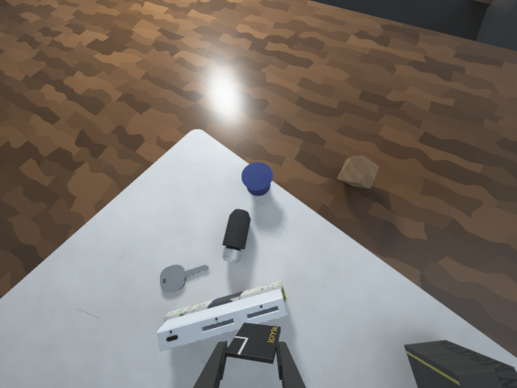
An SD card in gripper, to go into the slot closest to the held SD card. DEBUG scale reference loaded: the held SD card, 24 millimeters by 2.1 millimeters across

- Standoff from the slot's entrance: 29.6 mm
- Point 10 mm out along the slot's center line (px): (262, 319)
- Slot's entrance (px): (262, 312)
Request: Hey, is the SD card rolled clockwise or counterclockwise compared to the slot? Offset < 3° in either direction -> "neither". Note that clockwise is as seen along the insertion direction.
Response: Clockwise
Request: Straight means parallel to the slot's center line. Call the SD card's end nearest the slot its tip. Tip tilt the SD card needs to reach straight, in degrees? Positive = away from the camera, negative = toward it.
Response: -3°
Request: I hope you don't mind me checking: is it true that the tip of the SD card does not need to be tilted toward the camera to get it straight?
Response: No
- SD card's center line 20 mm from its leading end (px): (254, 343)
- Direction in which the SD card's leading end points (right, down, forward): [0.23, 0.18, 0.96]
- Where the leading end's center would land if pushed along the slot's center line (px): (261, 306)
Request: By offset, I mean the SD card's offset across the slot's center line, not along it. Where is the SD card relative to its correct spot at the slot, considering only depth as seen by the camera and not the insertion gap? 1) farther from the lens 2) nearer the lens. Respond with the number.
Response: 2
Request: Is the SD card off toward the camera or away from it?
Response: toward
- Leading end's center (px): (262, 326)
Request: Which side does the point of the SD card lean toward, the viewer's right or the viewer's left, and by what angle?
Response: The viewer's right, 13°
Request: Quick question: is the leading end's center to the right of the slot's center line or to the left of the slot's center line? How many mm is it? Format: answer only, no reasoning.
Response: 0.8 mm left
